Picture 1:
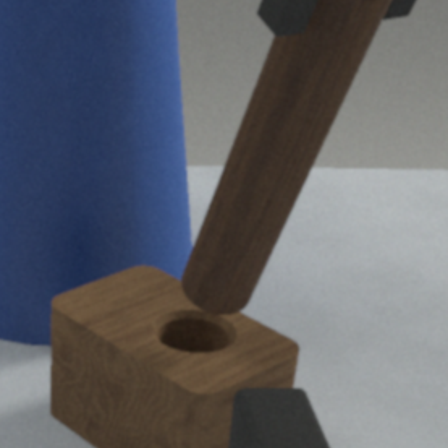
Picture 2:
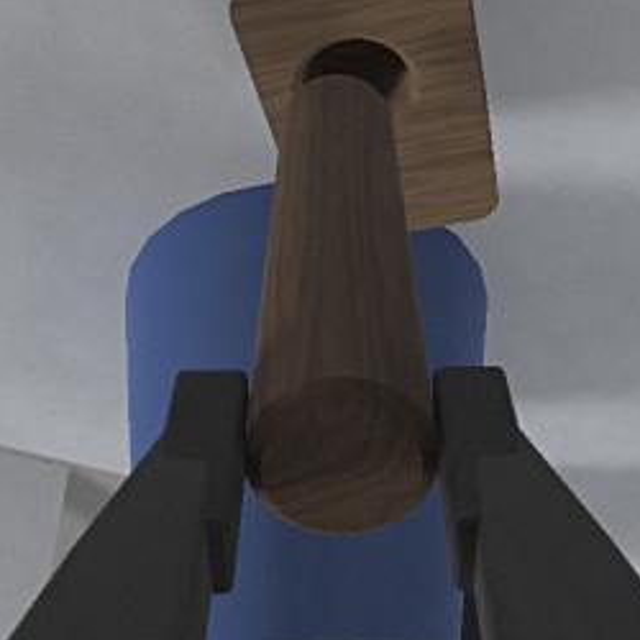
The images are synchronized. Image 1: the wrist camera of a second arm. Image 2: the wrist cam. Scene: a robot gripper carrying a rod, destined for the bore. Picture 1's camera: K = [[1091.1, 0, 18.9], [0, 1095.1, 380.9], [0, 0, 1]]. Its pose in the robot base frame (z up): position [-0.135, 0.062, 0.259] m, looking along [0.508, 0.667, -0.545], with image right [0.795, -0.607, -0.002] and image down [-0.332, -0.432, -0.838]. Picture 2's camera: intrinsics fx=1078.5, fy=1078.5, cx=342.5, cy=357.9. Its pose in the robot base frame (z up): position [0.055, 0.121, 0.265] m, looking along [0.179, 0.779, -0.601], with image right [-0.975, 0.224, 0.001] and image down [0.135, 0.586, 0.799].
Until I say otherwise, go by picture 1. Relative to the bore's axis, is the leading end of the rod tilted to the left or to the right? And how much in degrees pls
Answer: 12° left

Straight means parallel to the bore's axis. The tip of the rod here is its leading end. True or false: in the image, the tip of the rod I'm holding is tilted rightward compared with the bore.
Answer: False

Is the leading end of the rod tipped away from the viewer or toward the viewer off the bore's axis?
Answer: away

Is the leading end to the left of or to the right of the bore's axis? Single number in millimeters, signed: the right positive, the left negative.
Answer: 4.8

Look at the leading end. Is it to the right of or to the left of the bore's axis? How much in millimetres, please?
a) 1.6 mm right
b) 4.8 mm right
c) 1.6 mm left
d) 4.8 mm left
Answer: b
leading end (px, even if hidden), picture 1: (213, 291)
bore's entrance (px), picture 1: (194, 330)
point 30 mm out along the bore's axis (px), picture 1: (202, 242)
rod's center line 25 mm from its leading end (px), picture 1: (239, 233)
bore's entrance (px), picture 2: (356, 90)
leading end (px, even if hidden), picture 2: (337, 126)
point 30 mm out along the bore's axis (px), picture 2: (358, 194)
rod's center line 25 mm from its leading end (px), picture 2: (337, 174)
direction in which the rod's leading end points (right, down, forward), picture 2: [-0.01, -0.52, 0.85]
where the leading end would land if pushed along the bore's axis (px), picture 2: (337, 80)
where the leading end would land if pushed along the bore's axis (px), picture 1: (209, 332)
